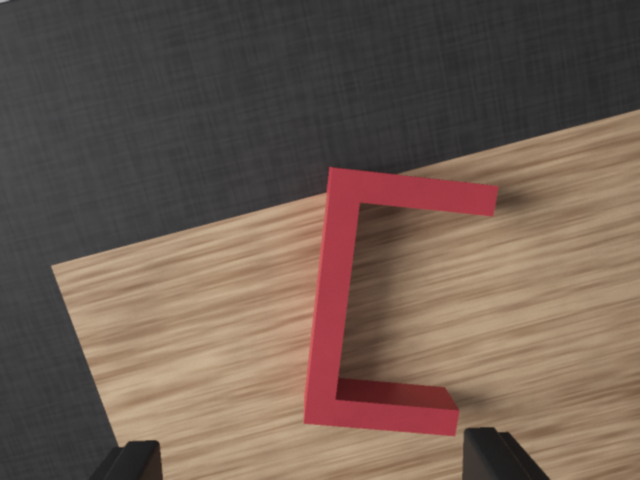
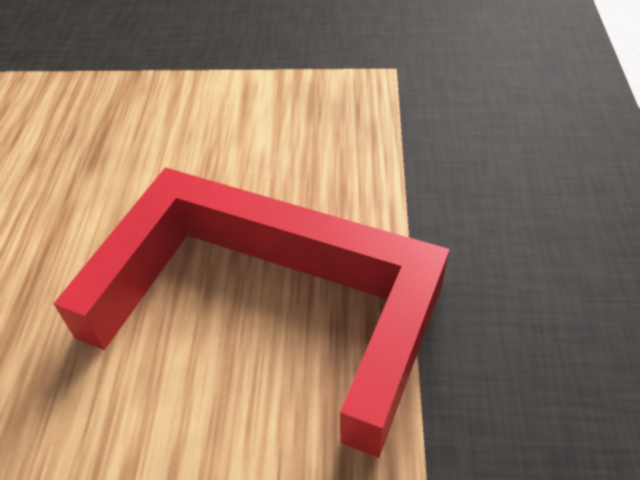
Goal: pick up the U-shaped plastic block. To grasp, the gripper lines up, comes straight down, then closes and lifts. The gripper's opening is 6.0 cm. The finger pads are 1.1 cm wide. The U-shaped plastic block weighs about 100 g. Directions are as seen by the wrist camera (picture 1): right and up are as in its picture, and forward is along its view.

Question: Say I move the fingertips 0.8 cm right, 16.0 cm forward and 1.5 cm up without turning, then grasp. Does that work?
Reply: Yes.
